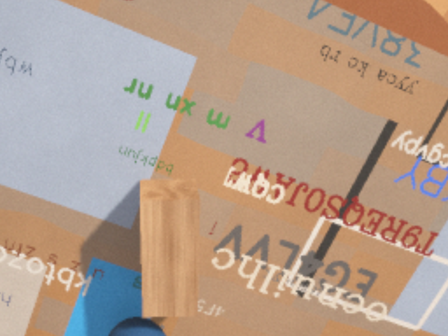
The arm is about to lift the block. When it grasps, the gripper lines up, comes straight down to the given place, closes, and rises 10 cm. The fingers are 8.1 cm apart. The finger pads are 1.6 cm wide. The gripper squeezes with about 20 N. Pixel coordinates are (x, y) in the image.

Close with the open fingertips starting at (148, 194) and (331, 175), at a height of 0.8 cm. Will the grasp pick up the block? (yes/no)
no
